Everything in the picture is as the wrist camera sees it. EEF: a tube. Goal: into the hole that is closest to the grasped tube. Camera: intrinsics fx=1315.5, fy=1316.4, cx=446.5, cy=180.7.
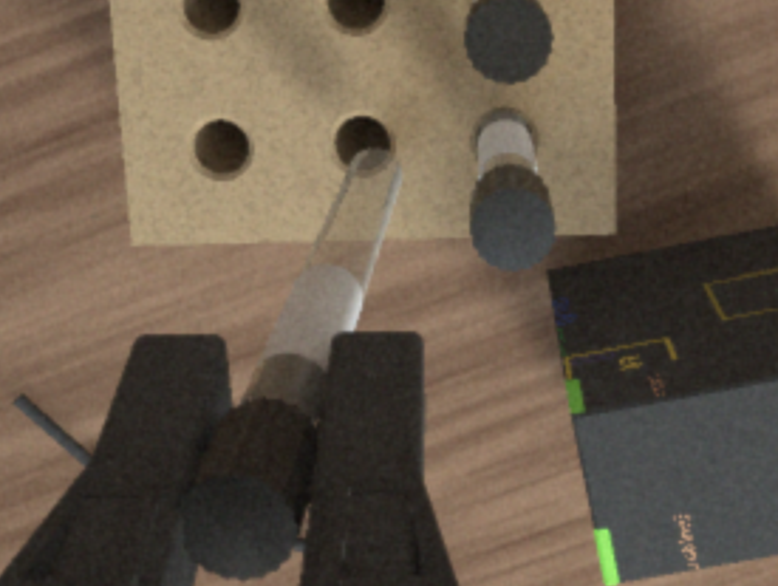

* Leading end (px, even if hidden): (376, 172)
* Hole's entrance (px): (361, 144)
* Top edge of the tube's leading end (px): (375, 149)
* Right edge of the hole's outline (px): (390, 144)
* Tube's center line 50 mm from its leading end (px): (325, 301)
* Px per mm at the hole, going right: 6.1
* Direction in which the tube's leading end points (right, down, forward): [0.07, -0.32, 0.95]

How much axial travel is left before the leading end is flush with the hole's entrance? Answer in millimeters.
Unclear from nearly end-on: probably 4 to 27 mm. A side view would settle it.
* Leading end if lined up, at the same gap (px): (356, 157)
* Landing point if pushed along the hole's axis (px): (380, 159)

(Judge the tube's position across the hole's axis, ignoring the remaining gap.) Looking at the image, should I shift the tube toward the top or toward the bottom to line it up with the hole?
Shift it toward the top of the image.

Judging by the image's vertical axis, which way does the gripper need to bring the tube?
Up

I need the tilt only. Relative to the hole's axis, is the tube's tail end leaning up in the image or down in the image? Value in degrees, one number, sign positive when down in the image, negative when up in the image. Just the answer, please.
+5

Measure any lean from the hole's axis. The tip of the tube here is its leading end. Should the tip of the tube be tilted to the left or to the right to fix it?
The tip should be tilted to the left.

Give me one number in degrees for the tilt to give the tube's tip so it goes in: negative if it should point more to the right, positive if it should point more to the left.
+3°
